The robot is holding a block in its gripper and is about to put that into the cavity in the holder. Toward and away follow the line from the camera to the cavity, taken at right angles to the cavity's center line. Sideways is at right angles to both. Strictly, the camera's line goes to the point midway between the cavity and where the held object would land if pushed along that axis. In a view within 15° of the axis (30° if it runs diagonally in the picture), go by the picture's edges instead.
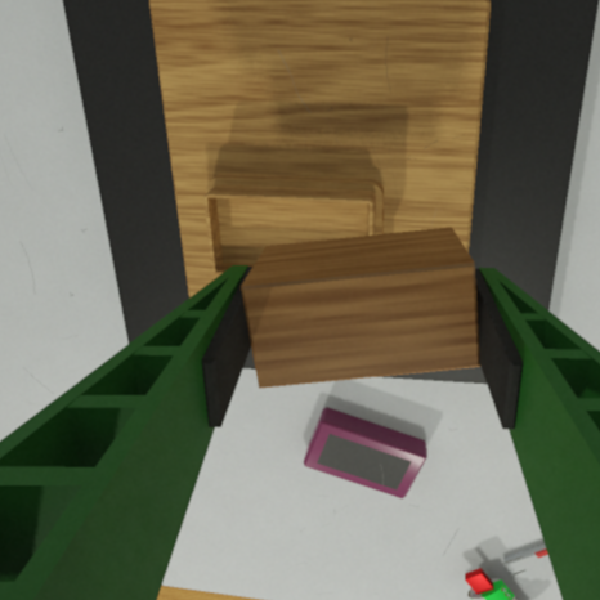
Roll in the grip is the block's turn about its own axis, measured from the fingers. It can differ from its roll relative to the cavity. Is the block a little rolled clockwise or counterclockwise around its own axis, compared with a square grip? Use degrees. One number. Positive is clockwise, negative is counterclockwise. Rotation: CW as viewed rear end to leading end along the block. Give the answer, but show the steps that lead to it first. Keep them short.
Across its leading end, its midline runs from [275, 287] to [451, 269]
Square in the fingers, that would run from [274, 278] to [451, 279]
So it's rolled about 7° counterclockwise
Answer: -7
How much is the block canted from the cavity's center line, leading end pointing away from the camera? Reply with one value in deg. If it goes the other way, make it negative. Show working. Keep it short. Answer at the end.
Leading end at [363, 278]
20 mm back along its center line: [363, 313]
If it were straight, that would be at [353, 325]
The difference has a component of 14.0 px towards the camera
At about 4.27 px/mm, that's 14.0 / 4.27 = 3.3 mm
Its rear end leans asin(3.3 / 20) = 9° that way, so its leading end points away from the camera
Answer: +9
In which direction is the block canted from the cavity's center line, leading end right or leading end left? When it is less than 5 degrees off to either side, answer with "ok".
ok
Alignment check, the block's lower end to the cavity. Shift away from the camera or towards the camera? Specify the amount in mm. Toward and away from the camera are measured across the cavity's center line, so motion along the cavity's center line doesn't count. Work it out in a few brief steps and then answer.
Leading end at [363, 278], cavity at [289, 239]
Gap along the axis ≈ 24.5 mm
Pushed straight in, it lands at [371, 237]
Its miss has a component of 30.8 px towards the camera
Scale that way ≈ 3.23 px/mm
Offset = 30.8 / 3.23 = 9.5 mm
Answer: 9.5 mm away
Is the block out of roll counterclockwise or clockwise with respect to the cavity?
counterclockwise
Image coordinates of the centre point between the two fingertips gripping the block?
[363, 293]
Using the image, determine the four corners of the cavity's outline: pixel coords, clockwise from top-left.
[207, 197], [369, 203], [368, 279], [215, 272]
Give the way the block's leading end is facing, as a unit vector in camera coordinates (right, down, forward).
[-0.01, -0.25, 0.97]
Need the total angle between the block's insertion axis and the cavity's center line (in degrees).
10
